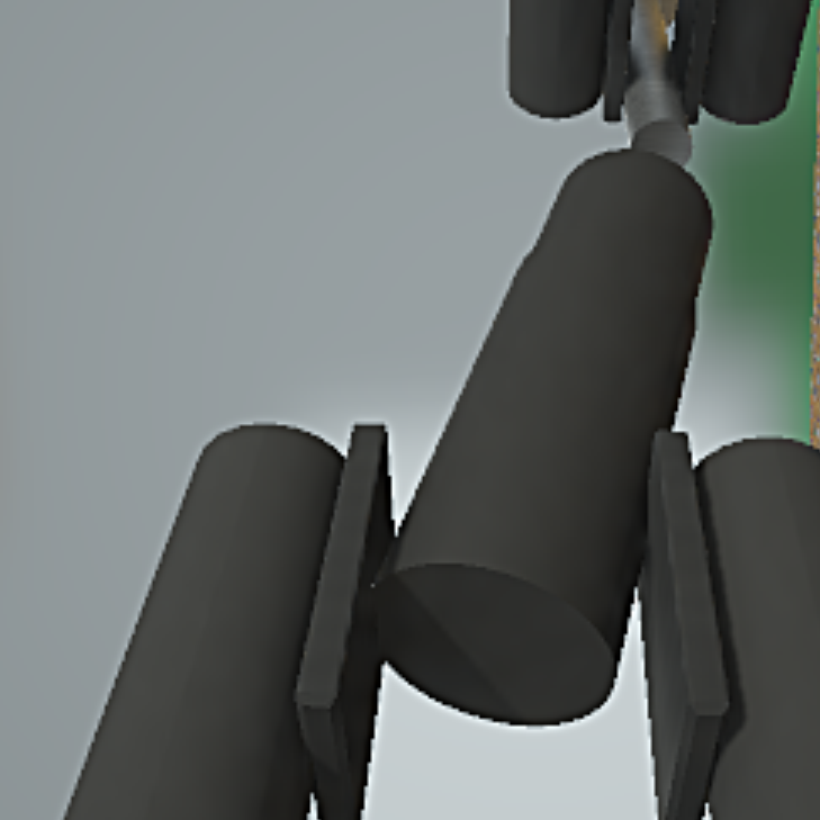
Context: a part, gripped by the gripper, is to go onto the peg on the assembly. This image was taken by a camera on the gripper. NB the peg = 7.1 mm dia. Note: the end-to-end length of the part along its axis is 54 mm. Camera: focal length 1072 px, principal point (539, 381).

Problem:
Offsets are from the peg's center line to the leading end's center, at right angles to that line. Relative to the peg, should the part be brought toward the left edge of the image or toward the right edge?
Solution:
It should be brought toward the right edge.

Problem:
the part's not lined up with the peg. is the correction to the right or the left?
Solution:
to the right

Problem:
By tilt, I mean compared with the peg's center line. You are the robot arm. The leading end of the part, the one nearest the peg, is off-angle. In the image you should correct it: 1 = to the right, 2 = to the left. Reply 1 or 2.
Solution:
2
